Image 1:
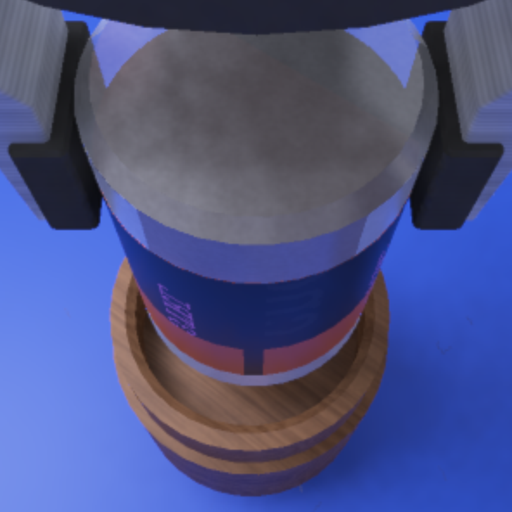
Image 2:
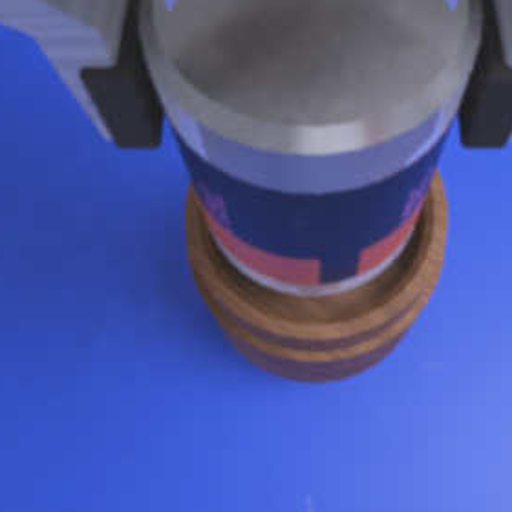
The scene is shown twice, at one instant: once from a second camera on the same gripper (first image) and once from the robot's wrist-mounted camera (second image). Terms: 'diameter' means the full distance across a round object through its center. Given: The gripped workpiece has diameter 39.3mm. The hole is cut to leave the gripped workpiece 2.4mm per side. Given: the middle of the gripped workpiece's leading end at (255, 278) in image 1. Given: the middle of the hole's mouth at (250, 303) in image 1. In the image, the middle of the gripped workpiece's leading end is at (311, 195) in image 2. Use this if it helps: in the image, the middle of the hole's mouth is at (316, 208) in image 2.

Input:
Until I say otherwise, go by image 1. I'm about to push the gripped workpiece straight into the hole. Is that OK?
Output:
Yes. It's lined up and straight, so push it straight in.
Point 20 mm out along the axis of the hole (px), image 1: (249, 261)
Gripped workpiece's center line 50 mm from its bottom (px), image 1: (256, 118)
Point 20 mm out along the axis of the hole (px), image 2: (317, 165)
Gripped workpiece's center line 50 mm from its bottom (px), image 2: (310, 35)
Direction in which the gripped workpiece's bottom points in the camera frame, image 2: [0.00, 0.50, 0.87]
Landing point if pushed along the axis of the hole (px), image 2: (311, 214)
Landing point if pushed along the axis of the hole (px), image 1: (255, 297)
